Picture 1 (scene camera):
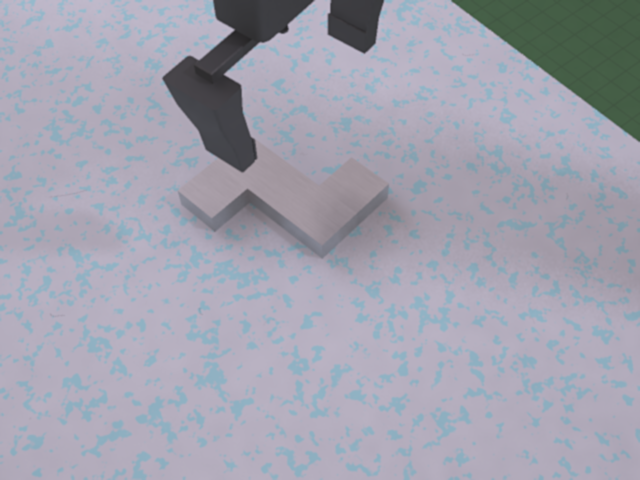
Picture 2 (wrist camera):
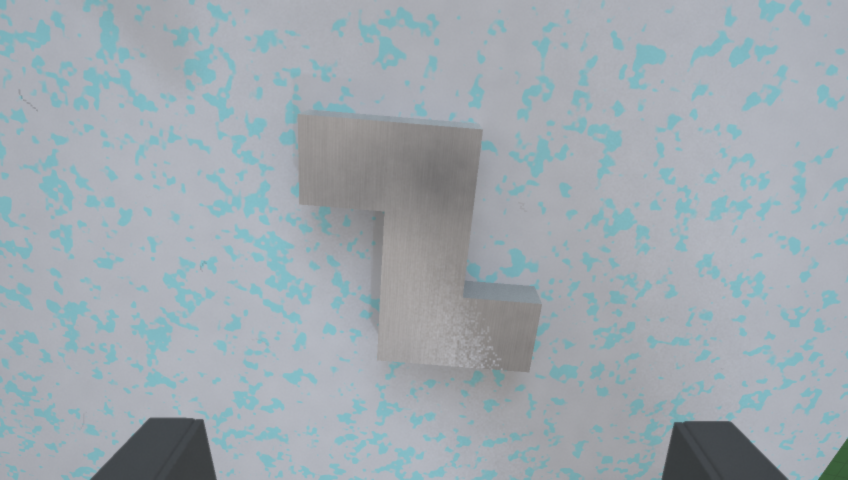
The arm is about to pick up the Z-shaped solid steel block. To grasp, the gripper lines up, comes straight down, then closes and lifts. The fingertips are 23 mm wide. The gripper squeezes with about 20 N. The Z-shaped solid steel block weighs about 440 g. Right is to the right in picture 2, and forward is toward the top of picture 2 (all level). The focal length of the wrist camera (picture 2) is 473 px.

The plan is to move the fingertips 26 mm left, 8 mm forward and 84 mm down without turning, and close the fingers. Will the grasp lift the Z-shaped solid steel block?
Yes.

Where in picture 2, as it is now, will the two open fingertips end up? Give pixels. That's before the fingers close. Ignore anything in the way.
(243, 254) and (482, 254)
